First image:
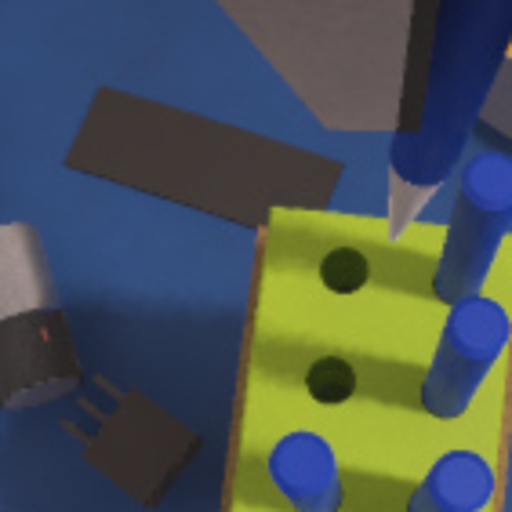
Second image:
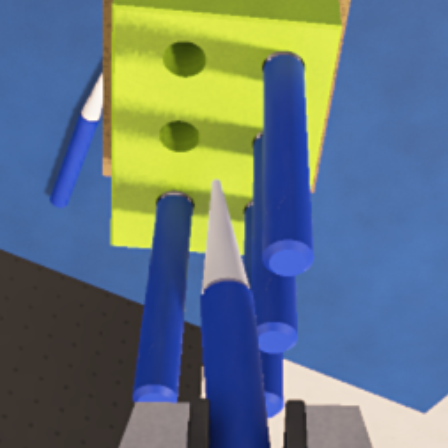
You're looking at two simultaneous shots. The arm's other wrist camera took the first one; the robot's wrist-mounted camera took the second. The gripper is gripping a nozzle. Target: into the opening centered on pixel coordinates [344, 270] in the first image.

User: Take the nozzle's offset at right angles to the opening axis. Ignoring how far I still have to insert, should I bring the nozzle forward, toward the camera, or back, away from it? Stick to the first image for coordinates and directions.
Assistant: I should bring it back.
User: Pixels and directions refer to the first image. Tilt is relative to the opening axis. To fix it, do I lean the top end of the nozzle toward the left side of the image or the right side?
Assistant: Left side
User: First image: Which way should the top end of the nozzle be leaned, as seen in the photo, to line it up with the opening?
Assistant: Left
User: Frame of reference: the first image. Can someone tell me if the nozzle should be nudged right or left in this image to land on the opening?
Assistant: It should be nudged left.
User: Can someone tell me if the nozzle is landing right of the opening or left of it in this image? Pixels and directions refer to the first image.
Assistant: It's landing right of it.
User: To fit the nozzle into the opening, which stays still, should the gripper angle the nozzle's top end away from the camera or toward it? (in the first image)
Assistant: Angle the top end 3 degrees toward the camera.
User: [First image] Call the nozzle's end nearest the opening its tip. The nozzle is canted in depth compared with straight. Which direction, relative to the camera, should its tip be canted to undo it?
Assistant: Away from the camera
